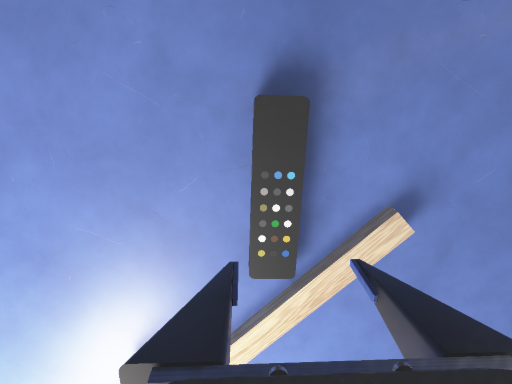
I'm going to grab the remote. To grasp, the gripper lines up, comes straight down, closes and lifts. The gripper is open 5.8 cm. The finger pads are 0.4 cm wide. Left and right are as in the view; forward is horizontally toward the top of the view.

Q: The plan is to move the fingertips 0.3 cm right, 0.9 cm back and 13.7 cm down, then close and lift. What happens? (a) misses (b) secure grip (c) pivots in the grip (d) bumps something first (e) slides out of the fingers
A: b

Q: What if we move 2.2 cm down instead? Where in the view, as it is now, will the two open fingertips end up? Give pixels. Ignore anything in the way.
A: (239, 244) and (337, 242)

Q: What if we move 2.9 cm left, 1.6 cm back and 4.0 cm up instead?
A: (164, 353) and (307, 348)

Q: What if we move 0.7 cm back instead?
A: (238, 276) and (348, 274)

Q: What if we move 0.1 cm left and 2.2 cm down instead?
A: (237, 244) and (335, 242)

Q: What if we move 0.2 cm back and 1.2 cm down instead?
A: (239, 256) and (342, 254)

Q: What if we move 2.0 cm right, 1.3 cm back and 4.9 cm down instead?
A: (269, 242) and (353, 241)

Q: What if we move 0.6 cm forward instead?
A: (238, 254) and (350, 252)
